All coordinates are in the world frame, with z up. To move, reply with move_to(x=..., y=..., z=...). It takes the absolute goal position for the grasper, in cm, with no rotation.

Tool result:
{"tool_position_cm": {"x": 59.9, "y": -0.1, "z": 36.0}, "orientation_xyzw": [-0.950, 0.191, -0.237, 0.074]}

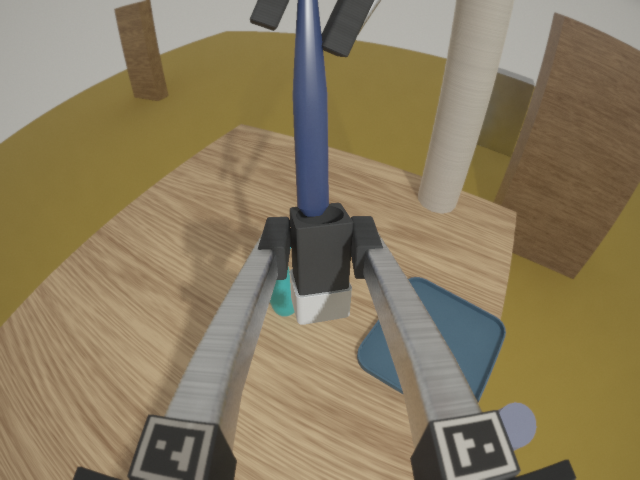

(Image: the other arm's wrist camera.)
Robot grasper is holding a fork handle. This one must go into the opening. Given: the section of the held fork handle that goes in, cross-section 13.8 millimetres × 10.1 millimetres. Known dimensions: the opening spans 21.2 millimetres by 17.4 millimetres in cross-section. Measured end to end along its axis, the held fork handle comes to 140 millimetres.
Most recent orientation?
[-0.950, 0.191, -0.237, 0.074]
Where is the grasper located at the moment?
{"x": 59.9, "y": -0.1, "z": 36.0}
